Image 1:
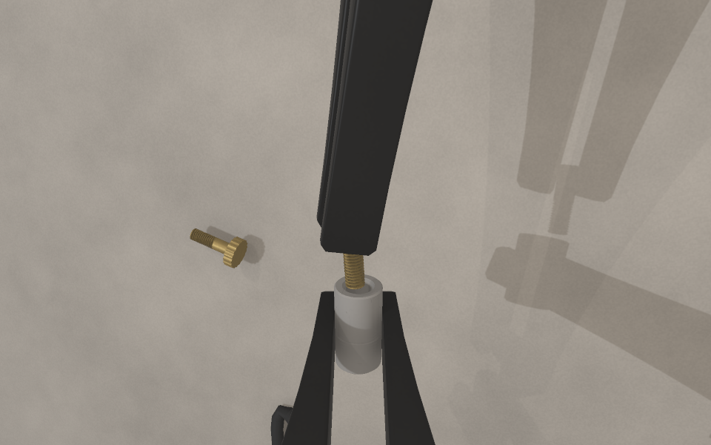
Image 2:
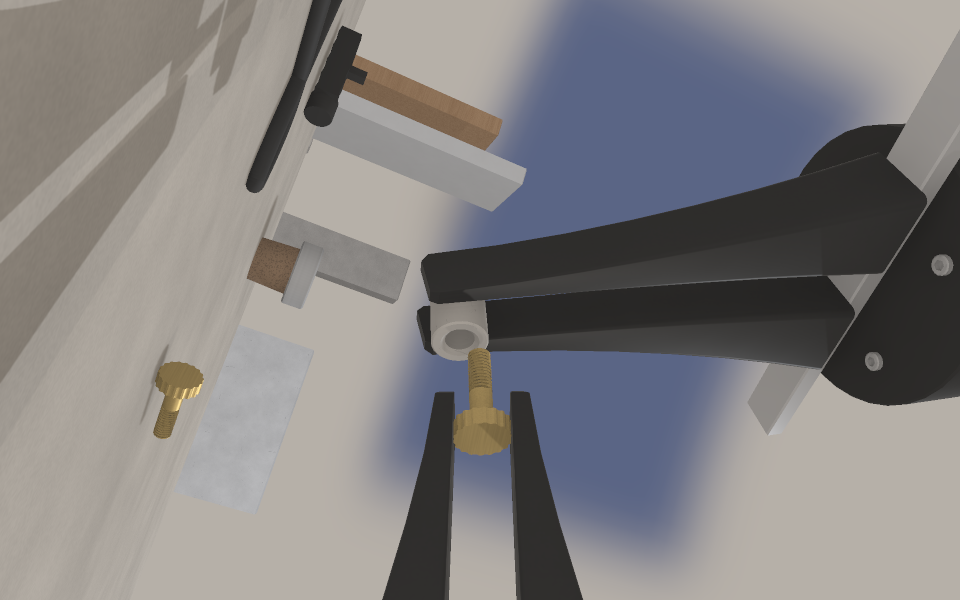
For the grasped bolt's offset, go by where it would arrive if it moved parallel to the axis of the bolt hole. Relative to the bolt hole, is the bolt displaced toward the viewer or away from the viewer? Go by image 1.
Toward the viewer

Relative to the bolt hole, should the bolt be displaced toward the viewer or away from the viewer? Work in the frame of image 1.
Away from the viewer

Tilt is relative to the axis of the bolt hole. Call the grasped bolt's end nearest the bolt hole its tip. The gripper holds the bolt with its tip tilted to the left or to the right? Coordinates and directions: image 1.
The tip is tilted to the right.

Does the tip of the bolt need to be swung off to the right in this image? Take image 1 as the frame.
No.

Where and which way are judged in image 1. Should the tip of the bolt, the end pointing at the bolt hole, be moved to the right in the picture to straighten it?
No

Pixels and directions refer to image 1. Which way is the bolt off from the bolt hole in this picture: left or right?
left

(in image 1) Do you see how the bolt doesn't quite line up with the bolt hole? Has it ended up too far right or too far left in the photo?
It's ended up too far left.
